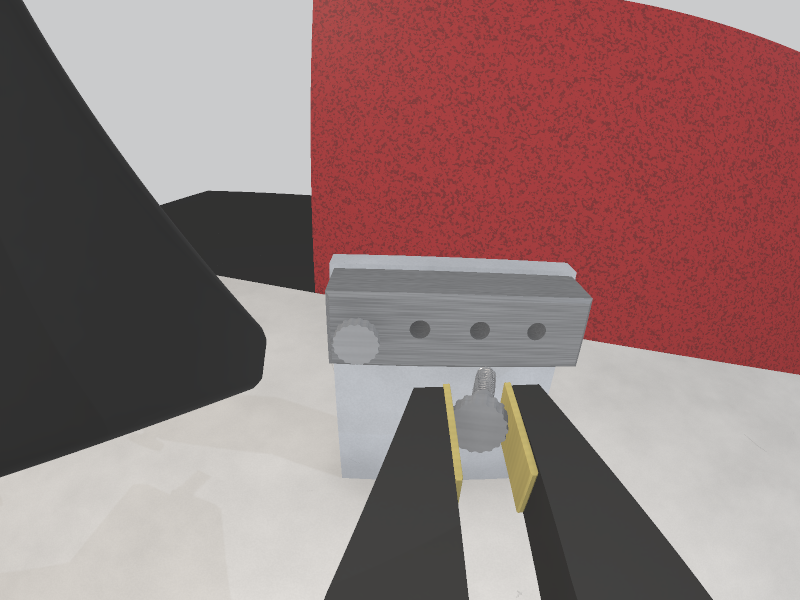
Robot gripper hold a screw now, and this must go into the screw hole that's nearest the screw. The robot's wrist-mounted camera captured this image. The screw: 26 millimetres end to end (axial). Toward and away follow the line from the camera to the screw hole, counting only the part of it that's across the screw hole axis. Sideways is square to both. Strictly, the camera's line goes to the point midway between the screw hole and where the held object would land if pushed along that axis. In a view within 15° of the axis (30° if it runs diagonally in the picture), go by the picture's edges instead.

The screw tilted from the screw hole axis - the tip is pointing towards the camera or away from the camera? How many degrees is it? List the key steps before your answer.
Tip at x=486, y=375
20 mm back along its center line: x=479, y=413
If it were straight, that would be at x=499, y=421
The difference has a component of 11.0 px towards the camera
At about 2.95 px/mm, that's 11.0 / 2.95 = 3.7 mm
Its tail end leans asin(3.7 / 20) = 11° that way, so its tip points away from the camera
Final answer: 11° away
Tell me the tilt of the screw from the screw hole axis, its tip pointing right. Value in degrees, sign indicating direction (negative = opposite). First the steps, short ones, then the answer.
Tip at x=486, y=375
20 mm back along its center line: x=479, y=413
If it were straight, that would be at x=499, y=421
The difference has a component of 16.8 px left
At about 4.07 px/mm, that's 16.8 / 4.07 = 4.1 mm
Its tail end leans asin(4.1 / 20) = 12° that way, so its tip points right
Final answer: 12
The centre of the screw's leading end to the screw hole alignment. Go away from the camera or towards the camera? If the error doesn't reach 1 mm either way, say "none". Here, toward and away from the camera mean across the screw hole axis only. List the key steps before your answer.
Tip at x=486, y=375, screw hole at x=480, y=330
Gap along the axis ≈ 22.5 mm
Pushed straight in, it lands at x=474, y=336
Its miss has a component of 3.4 px away from the camera
Scale that way ≈ 2.58 px/mm
Offset = 3.4 / 2.58 = 1.3 mm
Final answer: Towards
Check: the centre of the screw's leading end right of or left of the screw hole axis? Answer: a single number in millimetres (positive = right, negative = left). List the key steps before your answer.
Tip at x=486, y=375, screw hole at x=480, y=330
Gap along the axis ≈ 22.5 mm
Pushed straight in, it lands at x=474, y=336
Its miss has a component of 7.2 px left
Scale that way ≈ 3.02 px/mm
Offset = 7.2 / 3.02 = 2.4 mm
Final answer: -2.4
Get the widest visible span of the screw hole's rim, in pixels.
20
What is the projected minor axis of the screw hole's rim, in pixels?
17
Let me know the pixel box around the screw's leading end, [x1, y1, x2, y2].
[476, 366, 496, 384]
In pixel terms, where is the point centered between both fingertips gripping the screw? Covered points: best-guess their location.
x=474, y=404
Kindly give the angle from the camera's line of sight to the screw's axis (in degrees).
29
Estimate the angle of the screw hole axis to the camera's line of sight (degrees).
31
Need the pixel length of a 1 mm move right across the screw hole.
3.0
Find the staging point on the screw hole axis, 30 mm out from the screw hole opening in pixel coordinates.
x=498, y=384
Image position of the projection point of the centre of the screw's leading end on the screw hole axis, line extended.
x=493, y=369
